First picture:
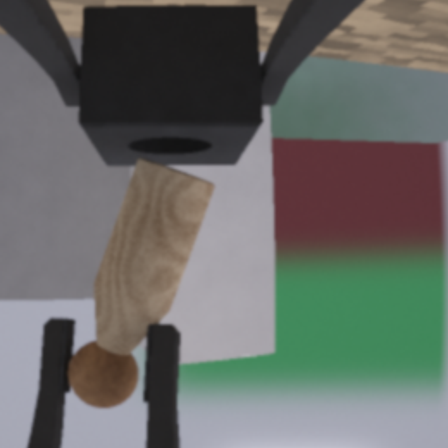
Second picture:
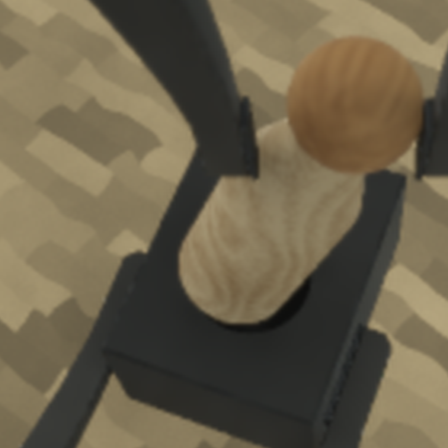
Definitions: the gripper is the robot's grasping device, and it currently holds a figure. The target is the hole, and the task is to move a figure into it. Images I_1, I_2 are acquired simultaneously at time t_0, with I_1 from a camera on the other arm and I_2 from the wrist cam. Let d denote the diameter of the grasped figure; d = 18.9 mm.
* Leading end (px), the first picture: [177, 170]
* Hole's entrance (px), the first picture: [169, 146]
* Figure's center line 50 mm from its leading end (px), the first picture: [106, 367]
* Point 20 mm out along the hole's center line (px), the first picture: [170, 231]
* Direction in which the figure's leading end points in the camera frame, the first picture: [0.34, -0.94, 0.06]
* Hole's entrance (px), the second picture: [251, 277]
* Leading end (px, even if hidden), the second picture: [234, 270]
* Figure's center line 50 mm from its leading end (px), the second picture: [349, 113]
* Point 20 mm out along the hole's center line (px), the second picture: [242, 224]
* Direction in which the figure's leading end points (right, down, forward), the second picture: [-0.33, 0.41, 0.85]
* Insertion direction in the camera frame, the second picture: [0.03, 0.44, 0.90]
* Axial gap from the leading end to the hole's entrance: 0.62 cm
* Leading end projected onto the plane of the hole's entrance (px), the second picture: [237, 285]
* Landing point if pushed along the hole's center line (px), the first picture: [177, 144]
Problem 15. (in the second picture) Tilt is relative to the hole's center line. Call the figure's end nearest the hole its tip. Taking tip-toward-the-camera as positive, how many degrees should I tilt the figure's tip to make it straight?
4 degrees
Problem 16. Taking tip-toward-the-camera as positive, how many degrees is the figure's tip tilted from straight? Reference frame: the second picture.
-4 degrees
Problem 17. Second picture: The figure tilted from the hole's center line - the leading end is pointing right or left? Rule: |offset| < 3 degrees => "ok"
Left
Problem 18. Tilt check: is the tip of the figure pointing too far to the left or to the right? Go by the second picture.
left
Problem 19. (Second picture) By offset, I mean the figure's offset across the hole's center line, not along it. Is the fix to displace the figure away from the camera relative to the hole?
Yes
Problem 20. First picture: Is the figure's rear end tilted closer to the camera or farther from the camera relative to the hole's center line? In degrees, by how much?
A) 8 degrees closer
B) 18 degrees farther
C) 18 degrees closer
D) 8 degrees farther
D
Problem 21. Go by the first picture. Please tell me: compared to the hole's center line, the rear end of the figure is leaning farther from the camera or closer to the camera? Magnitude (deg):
Farther, 8 degrees
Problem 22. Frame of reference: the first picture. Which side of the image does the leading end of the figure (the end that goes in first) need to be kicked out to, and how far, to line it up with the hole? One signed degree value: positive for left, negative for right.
20°
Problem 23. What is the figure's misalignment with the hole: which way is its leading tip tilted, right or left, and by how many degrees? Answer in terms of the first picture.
Right, 20 degrees
